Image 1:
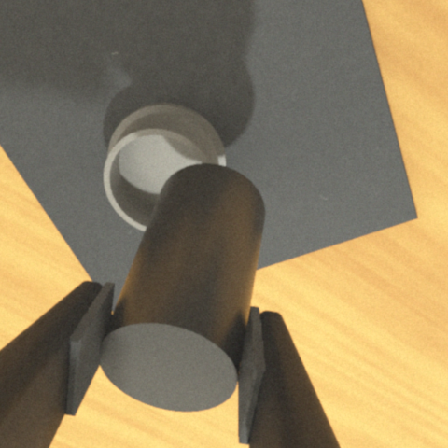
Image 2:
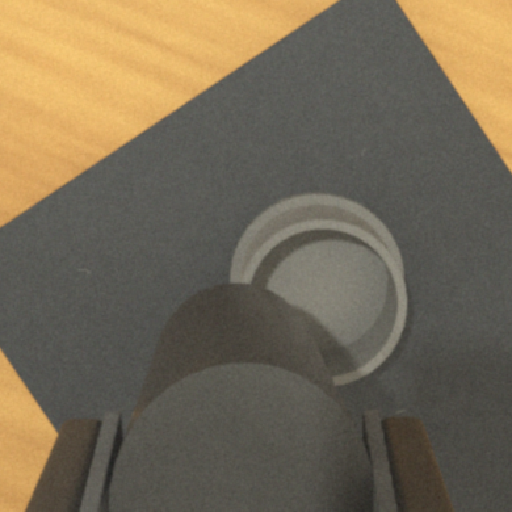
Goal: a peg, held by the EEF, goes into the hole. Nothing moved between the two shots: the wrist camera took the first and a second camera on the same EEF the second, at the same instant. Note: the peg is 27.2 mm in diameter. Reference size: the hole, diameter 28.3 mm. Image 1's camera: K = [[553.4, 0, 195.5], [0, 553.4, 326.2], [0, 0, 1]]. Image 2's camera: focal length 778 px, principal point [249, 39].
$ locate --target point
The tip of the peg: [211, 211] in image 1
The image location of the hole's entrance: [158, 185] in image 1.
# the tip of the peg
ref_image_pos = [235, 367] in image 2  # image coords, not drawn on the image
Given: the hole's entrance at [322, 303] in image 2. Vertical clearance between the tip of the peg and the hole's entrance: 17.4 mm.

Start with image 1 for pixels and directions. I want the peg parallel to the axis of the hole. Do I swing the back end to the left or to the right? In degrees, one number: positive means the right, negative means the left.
+1
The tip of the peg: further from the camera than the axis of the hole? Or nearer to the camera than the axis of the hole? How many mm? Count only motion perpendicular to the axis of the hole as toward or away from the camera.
Nearer, 7 mm
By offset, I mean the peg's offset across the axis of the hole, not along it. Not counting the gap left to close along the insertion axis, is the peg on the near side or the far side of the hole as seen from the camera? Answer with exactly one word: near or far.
near
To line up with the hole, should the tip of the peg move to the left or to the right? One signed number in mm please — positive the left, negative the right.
+15
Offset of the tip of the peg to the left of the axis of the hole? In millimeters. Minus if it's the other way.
-15
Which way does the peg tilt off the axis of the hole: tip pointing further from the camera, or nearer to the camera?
Nearer
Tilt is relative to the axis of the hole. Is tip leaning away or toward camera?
toward
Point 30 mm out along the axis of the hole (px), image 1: [137, 239]
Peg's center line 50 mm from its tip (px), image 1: [168, 367]
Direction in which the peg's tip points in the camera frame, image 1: [0.18, -0.74, 0.65]
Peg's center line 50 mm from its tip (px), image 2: [242, 498]
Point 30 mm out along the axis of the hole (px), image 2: [340, 375]
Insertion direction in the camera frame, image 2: [0.01, -0.02, 1.00]
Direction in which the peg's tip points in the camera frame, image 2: [-0.03, 0.15, 0.99]
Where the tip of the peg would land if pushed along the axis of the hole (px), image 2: [237, 326]
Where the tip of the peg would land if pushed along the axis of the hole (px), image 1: [217, 181]
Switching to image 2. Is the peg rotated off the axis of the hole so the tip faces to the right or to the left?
Left
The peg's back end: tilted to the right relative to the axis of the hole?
Yes
